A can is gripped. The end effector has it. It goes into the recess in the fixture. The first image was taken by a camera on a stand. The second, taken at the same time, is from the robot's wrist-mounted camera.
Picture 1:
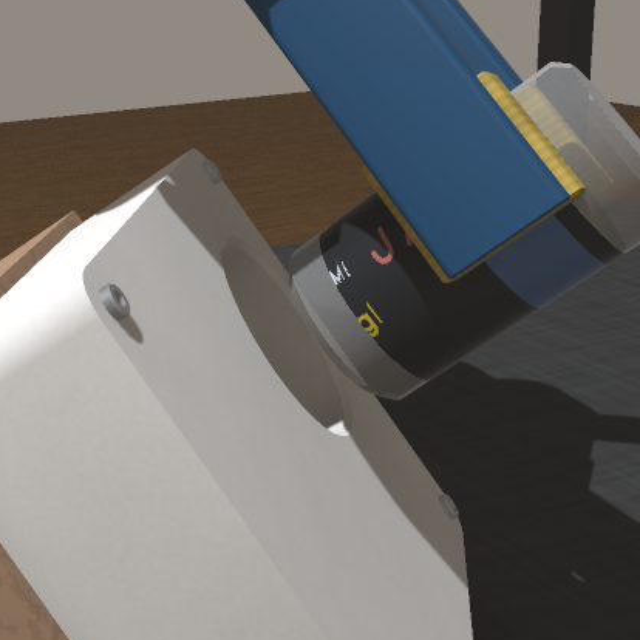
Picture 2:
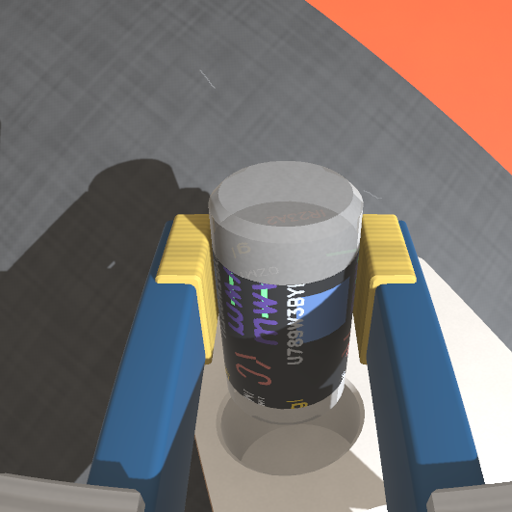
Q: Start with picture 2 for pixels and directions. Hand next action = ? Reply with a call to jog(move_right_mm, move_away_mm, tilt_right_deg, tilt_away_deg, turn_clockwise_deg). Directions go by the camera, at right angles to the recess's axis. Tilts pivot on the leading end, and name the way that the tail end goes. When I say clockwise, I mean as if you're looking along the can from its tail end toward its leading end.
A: jog(-0.2, -3.8, -5, 4, 0)
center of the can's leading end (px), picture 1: (339, 329)
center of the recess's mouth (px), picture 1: (287, 332)
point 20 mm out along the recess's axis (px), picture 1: (389, 271)
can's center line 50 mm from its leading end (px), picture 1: (601, 147)
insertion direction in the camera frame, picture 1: [-0.78, 0.55, 0.31]
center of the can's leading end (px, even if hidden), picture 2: (285, 382)
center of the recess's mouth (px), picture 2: (289, 414)
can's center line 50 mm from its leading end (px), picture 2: (285, 209)
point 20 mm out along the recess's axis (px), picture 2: (281, 358)
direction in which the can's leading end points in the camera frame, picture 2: [0.00, 0.81, 0.58]
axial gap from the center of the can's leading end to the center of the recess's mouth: 7.8 mm
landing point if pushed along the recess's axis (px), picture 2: (288, 403)
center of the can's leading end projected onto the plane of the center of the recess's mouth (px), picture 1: (300, 352)
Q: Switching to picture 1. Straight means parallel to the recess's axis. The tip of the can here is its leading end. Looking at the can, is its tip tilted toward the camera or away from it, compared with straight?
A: away
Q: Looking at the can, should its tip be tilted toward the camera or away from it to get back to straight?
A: toward
